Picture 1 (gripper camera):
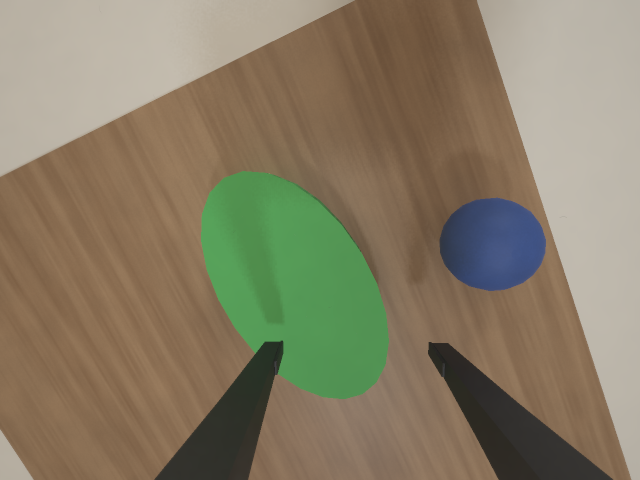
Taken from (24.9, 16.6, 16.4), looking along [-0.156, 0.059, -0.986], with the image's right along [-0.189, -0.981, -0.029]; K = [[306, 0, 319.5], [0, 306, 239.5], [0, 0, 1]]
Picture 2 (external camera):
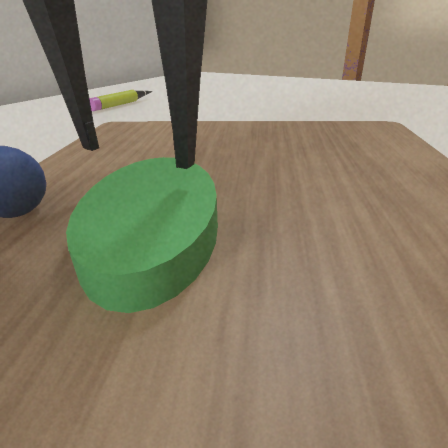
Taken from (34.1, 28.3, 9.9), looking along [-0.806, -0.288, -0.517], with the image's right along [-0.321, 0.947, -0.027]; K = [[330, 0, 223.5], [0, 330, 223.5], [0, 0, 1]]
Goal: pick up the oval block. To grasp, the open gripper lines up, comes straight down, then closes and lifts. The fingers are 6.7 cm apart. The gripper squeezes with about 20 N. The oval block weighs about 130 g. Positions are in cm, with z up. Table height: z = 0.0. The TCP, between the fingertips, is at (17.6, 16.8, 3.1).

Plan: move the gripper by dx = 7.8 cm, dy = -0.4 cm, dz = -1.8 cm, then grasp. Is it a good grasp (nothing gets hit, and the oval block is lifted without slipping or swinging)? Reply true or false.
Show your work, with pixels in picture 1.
Open fingertips: (264, 179) and (403, 178)
Their height above the table: 1.3 cm
Way in: a finger hits the oval block at (260, 173).
Answer: false

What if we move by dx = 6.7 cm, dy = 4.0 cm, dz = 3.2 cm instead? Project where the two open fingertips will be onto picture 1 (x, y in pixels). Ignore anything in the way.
(114, 231) and (311, 231)

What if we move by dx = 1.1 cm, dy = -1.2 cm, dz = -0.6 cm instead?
(304, 316) and (446, 316)
